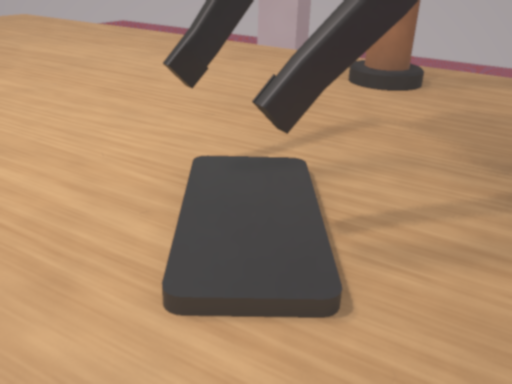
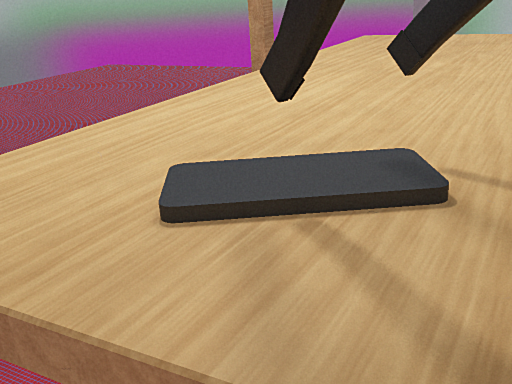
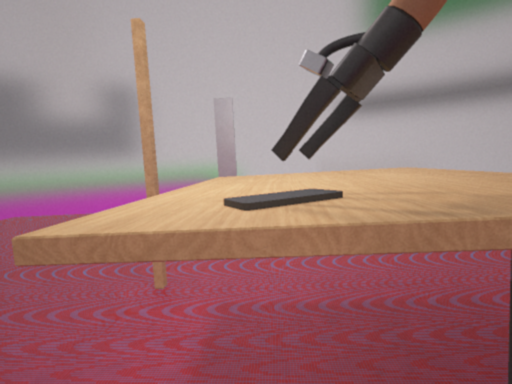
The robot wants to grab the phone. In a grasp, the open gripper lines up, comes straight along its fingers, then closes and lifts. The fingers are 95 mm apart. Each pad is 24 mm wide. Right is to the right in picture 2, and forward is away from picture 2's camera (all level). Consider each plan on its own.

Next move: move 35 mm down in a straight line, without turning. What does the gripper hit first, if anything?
Nothing

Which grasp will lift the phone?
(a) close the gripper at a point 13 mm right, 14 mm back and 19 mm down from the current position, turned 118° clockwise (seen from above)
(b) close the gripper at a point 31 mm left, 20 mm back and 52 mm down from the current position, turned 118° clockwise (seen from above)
(b)

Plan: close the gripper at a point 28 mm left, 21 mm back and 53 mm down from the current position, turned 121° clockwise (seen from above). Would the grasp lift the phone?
Yes

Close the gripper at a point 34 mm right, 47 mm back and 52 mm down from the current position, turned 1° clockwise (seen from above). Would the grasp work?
No.

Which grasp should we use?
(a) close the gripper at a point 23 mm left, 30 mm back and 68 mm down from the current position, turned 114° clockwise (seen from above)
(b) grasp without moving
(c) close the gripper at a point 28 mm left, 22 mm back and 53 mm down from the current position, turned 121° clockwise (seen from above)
(c)

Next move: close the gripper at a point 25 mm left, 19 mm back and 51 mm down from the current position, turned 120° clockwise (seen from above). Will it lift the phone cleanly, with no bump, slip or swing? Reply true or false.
true

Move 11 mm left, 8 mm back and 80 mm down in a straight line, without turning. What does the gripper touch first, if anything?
The phone

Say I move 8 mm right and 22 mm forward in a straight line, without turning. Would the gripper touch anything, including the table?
No.

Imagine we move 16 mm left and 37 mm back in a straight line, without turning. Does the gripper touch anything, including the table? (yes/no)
no
